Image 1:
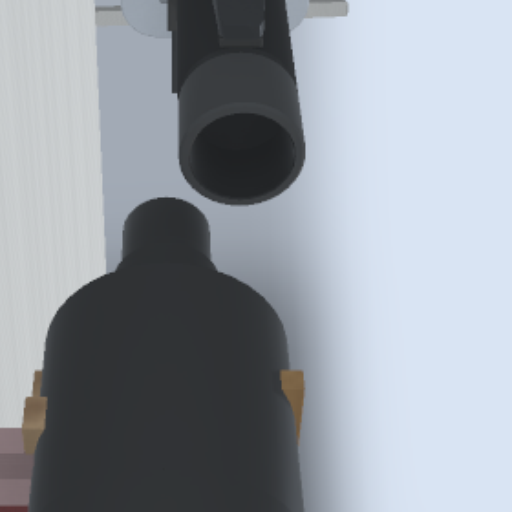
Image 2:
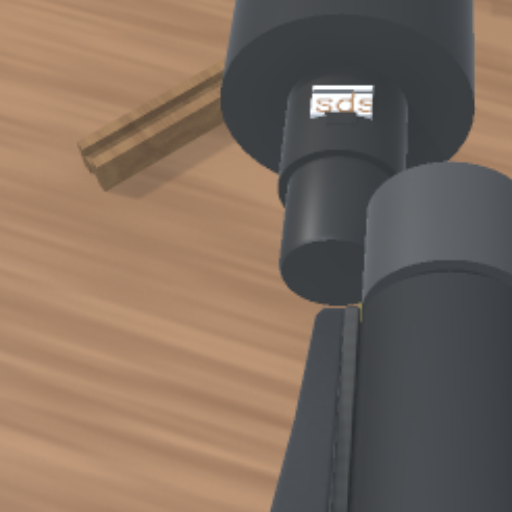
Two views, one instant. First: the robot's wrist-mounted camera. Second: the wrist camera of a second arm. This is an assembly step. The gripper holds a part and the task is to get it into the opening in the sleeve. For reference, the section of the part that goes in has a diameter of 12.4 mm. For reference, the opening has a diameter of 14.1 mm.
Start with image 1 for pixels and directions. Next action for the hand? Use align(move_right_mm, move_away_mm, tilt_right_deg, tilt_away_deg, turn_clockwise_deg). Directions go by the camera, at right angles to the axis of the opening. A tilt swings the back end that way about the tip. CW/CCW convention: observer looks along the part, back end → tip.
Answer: align(10.9, -12.0, 0, 0, 0)
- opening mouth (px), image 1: (242, 157)
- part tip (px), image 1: (166, 229)
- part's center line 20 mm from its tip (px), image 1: (166, 327)
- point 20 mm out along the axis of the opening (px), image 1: (249, 253)
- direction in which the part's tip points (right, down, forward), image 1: [0.00, -0.69, 0.73]
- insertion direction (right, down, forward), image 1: [0.00, -0.69, 0.73]
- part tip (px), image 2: (335, 273)
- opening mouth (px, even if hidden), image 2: (450, 214)
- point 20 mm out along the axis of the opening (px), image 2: (450, 78)
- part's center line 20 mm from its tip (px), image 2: (345, 138)
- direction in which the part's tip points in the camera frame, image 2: [-0.01, 0.70, -0.72]
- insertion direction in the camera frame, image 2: [-0.01, 0.70, -0.72]
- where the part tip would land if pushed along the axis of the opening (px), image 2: (335, 274)
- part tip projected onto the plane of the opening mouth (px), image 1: (166, 229)
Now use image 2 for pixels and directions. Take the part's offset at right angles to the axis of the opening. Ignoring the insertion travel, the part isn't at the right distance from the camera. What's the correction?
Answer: Bring it closer to the camera.
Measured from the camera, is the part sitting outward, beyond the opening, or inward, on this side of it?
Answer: Outward
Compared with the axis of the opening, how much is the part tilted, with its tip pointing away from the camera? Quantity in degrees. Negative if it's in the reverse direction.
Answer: 0
